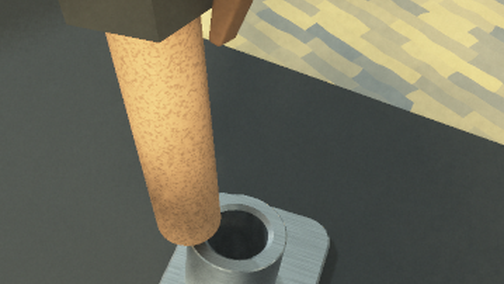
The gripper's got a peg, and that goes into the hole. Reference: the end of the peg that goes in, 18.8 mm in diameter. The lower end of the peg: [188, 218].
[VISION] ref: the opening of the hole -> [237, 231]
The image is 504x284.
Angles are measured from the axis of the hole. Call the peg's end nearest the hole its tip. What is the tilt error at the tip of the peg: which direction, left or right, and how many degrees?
Right, 7°

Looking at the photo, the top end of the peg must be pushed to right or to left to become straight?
right

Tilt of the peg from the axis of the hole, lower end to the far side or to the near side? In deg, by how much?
7° to the far side

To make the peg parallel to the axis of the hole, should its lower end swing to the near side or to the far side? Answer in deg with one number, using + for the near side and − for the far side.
7

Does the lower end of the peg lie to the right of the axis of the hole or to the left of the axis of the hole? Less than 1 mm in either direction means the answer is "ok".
Left

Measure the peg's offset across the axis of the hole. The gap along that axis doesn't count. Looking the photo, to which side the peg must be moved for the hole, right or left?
Right

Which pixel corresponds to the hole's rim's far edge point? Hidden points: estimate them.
[239, 207]

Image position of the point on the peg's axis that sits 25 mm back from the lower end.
[178, 163]

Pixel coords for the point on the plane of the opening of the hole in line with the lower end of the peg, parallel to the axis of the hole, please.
[188, 226]

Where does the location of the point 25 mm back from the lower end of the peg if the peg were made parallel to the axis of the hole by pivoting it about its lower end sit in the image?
[192, 154]
